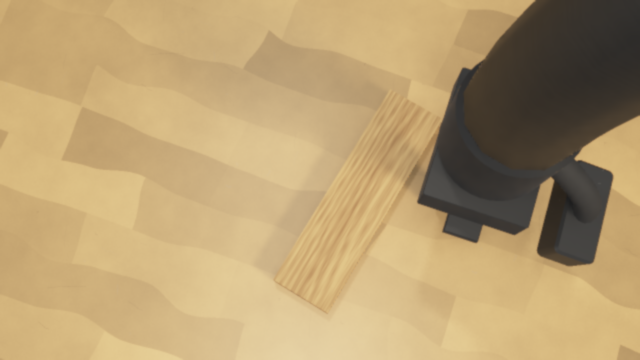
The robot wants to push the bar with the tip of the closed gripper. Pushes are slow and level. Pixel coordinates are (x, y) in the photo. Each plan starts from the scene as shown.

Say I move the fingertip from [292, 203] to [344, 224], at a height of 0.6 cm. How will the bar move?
It slides, and turns counterclockwise by about 15° (seen from above).

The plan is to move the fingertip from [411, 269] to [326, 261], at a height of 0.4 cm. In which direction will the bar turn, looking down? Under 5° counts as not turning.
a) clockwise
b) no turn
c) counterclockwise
a

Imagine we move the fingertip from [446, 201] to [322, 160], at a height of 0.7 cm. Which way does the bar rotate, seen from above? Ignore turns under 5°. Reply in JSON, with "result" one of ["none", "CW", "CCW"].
{"result": "CCW"}

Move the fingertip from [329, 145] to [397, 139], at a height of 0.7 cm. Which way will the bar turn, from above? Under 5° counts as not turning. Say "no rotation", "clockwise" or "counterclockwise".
clockwise

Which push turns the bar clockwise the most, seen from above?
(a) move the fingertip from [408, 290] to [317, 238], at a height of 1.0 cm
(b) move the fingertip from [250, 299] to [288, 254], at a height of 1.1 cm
(a)

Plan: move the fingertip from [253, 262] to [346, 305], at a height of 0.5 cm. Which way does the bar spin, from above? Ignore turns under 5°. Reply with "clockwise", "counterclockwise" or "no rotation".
counterclockwise

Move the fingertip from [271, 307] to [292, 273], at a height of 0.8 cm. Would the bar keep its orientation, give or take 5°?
Yes

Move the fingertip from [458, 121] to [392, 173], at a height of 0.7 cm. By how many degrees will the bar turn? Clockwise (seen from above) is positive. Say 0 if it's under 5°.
-12

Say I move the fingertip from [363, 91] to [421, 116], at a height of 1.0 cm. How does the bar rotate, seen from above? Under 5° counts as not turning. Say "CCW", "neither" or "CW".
CW

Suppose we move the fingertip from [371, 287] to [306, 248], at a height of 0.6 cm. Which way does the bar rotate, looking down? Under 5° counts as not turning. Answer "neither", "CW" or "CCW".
CW

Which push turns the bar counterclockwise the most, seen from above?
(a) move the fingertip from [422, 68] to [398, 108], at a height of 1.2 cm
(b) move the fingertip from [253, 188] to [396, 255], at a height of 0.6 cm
(b)
